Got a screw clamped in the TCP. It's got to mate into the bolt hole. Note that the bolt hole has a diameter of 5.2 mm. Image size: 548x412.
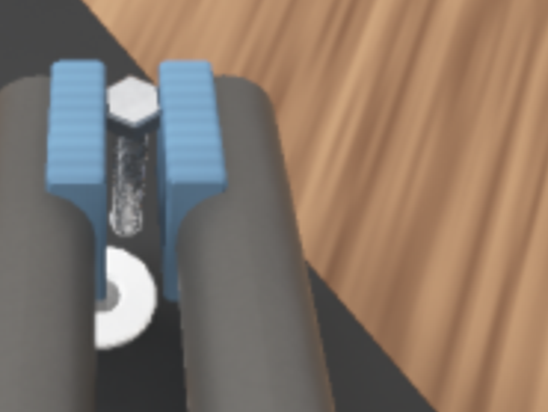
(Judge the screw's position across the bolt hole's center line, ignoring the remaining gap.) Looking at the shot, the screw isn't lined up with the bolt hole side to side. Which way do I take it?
Left
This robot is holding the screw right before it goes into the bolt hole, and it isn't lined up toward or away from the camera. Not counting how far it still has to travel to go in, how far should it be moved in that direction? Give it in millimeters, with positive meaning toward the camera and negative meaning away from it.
+8 mm
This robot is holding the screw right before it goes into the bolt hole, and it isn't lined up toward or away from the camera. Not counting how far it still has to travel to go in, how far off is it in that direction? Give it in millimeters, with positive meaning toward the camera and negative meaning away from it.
-8 mm
